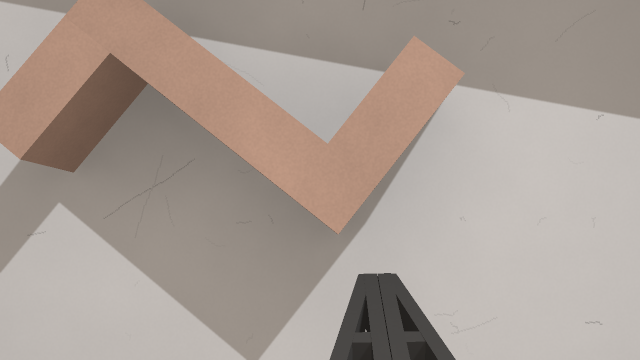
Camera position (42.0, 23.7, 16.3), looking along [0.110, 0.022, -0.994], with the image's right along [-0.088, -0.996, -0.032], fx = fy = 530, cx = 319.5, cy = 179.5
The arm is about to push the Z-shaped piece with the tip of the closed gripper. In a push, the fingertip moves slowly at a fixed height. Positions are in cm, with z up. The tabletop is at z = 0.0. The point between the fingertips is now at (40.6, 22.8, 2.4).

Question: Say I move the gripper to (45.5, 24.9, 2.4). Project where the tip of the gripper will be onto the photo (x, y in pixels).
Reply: (283, 109)

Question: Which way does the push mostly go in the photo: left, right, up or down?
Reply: up

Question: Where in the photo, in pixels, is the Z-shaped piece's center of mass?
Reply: (228, 110)

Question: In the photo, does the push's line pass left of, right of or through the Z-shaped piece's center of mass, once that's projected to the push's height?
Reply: Right of it

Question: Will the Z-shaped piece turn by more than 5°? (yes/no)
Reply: yes

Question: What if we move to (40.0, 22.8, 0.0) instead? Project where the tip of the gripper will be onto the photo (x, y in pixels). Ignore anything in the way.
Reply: (373, 302)
